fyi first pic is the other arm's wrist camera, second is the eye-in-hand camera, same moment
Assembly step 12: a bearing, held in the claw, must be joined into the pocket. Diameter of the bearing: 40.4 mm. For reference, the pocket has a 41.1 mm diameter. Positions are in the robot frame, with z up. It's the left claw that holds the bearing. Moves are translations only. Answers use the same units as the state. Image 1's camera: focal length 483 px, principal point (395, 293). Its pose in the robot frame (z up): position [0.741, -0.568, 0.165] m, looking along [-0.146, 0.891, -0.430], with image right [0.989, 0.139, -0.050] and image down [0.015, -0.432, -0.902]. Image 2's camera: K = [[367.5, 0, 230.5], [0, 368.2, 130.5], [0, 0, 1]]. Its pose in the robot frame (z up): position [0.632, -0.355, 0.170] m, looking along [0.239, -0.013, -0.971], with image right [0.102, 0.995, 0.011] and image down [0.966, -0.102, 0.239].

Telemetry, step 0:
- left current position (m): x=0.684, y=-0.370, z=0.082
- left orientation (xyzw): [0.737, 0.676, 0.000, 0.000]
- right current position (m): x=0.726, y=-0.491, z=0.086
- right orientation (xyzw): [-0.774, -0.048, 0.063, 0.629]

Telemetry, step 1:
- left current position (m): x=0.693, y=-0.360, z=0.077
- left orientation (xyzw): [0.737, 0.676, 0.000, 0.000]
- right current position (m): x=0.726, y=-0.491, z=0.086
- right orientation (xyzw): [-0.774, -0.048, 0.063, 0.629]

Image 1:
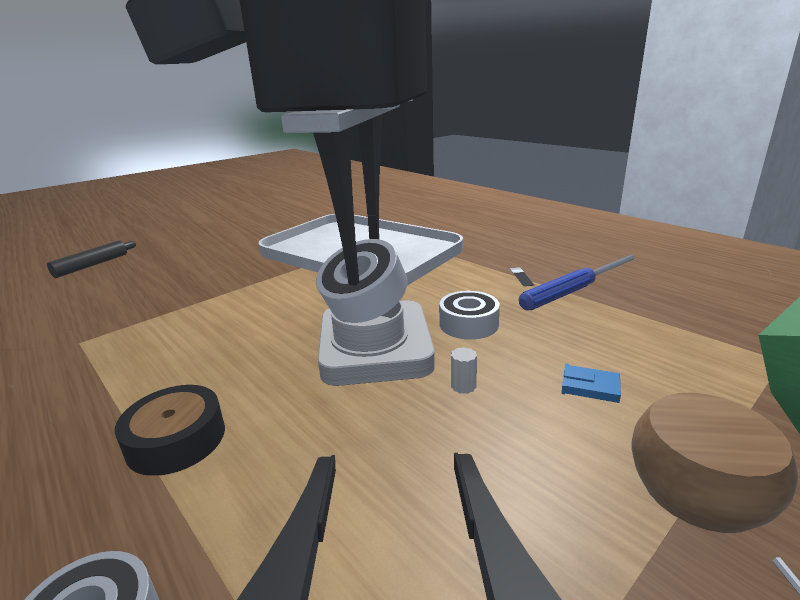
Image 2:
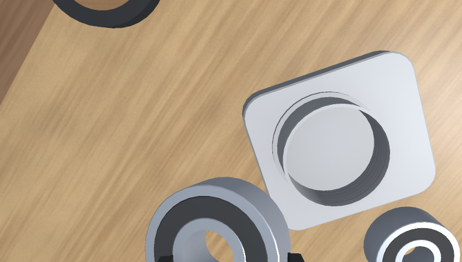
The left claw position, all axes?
x=0.693, y=-0.360, z=0.077
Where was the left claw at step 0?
x=0.684, y=-0.370, z=0.082
